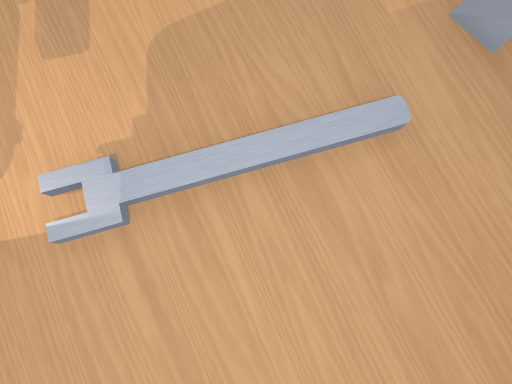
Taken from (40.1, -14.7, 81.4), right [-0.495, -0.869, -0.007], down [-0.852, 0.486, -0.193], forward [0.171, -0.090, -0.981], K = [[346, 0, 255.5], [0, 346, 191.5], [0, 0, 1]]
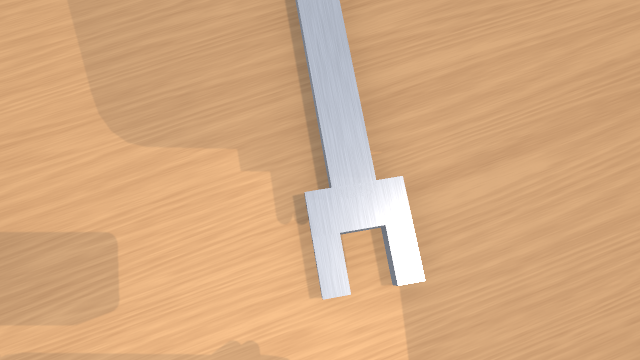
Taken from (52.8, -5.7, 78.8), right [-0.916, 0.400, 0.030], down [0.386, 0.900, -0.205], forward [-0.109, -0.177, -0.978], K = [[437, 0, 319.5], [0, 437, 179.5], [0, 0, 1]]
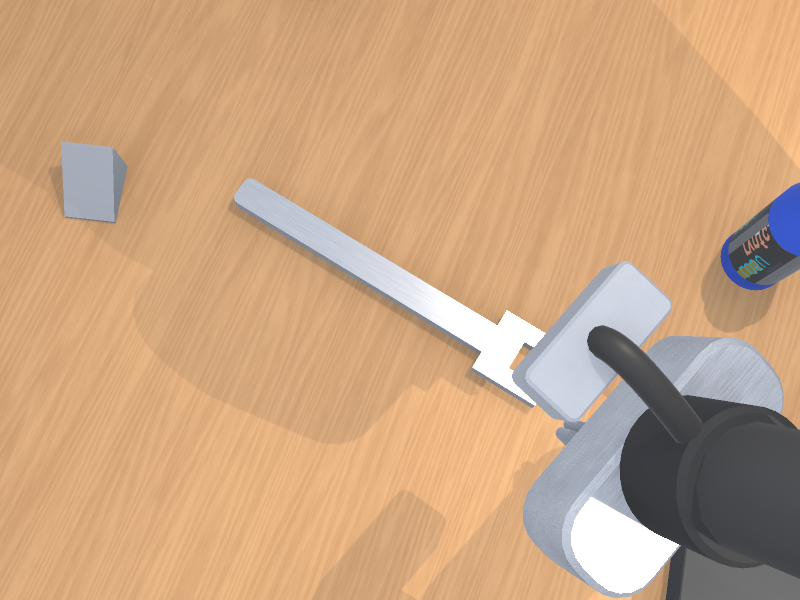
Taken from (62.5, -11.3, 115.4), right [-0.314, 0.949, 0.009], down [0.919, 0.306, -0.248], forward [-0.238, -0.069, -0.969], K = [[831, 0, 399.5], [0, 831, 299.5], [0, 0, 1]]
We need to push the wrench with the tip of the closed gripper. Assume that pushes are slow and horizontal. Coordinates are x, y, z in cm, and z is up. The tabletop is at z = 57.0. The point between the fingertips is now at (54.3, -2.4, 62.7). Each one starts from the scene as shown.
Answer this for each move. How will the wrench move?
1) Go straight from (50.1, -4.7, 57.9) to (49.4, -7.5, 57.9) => It slides along with almost no turn.
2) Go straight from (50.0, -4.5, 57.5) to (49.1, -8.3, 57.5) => It slides along with almost no turn.
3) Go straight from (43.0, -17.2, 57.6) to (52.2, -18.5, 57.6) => It slides, and turns counterclockwise by about 35° (seen from above).
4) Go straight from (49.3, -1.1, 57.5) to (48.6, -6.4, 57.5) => It slides along with almost no turn.
